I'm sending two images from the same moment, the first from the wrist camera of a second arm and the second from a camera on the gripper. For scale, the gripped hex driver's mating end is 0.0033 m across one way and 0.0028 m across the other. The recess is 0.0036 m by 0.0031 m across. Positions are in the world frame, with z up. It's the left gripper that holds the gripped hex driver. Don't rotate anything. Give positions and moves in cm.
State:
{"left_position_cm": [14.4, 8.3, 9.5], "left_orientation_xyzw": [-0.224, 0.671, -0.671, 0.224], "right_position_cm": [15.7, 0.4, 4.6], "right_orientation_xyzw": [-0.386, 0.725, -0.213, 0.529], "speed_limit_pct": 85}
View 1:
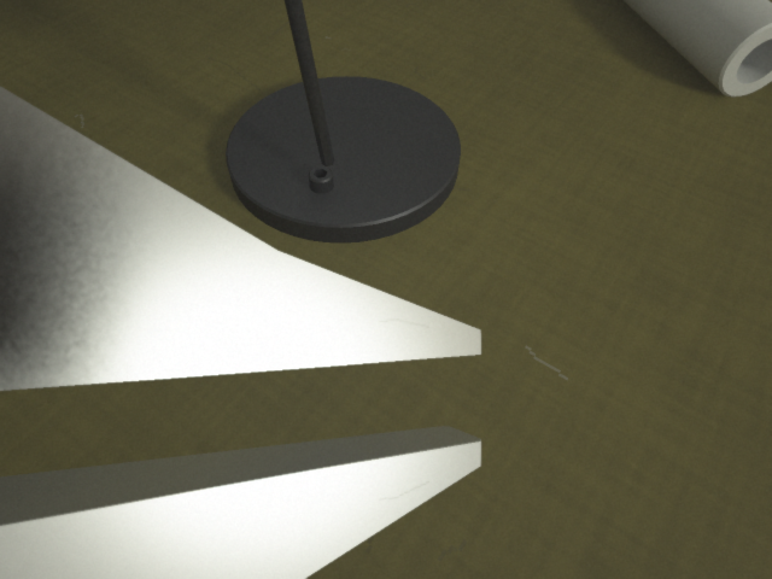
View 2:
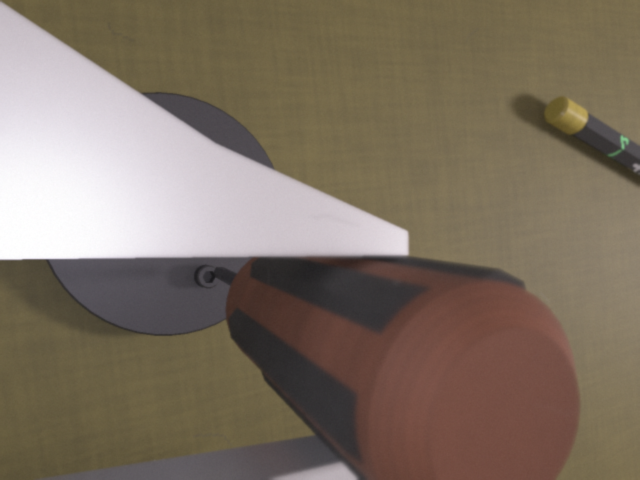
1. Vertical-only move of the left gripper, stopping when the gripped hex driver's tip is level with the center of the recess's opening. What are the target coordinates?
[14.4, 8.3, 9.2]

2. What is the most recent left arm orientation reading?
[-0.224, 0.671, -0.671, 0.224]
